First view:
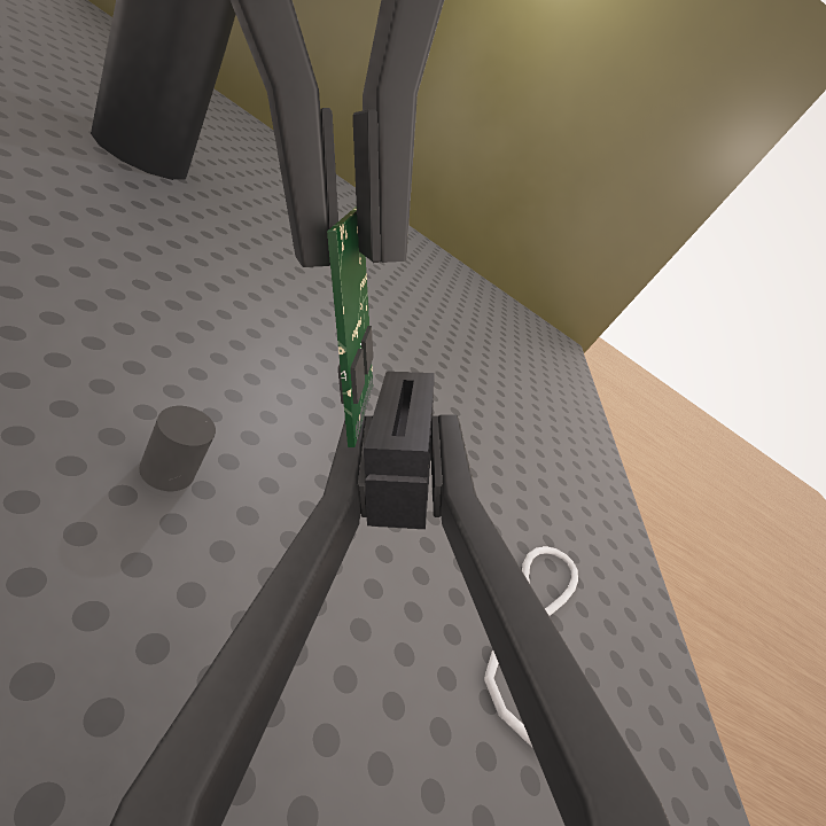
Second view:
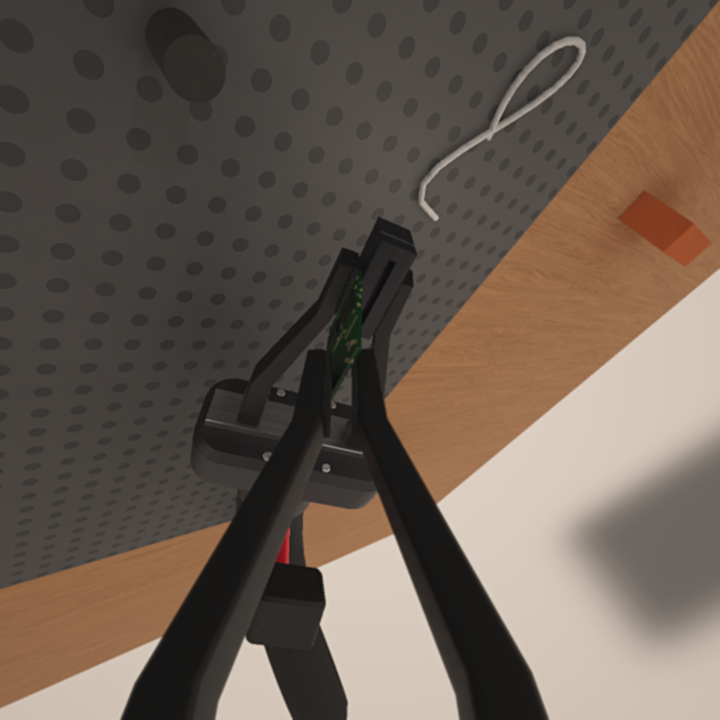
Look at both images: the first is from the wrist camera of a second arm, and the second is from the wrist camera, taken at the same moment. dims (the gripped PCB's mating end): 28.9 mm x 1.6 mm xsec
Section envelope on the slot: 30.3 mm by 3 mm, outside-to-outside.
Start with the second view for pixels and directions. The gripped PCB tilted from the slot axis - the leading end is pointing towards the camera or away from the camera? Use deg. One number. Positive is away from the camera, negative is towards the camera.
-1
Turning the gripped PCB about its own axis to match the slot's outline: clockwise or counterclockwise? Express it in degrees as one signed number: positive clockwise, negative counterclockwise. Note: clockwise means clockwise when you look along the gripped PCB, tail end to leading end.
0
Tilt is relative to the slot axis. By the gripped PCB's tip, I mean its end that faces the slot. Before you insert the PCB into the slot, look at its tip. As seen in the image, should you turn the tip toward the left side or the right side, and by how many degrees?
The left side, 2 degrees
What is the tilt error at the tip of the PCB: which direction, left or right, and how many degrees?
Right, 2°
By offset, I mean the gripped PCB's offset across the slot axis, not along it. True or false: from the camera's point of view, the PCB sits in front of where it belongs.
False
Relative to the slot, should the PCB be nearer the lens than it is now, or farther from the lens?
Nearer
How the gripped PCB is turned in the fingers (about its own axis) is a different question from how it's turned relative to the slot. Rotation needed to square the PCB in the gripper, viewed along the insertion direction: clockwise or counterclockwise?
Counterclockwise
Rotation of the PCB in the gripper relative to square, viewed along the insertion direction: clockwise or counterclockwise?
Clockwise
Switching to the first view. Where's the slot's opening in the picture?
x=403, y=405
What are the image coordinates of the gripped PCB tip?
x=361, y=414
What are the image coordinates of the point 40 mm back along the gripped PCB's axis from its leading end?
x=349, y=244
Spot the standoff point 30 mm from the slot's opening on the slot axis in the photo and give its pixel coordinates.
x=404, y=288
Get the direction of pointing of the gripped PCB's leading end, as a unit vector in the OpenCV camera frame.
[0.01, 0.86, 0.51]
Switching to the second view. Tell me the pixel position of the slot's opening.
x=375, y=294
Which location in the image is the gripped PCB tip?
x=345, y=300
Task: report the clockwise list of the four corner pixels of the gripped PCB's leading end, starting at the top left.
x=358, y=269, x=362, y=270, x=333, y=328, x=329, y=327
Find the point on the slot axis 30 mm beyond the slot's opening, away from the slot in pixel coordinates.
x=379, y=341
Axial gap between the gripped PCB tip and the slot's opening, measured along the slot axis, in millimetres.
0.6 mm
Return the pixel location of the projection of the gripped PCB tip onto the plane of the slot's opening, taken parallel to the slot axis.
x=345, y=299
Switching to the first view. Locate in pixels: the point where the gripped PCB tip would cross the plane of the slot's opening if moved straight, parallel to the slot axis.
x=361, y=416
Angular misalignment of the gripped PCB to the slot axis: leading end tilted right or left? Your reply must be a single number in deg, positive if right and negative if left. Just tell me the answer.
1
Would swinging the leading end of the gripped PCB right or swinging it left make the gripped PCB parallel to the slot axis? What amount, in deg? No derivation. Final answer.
Left, 1 deg
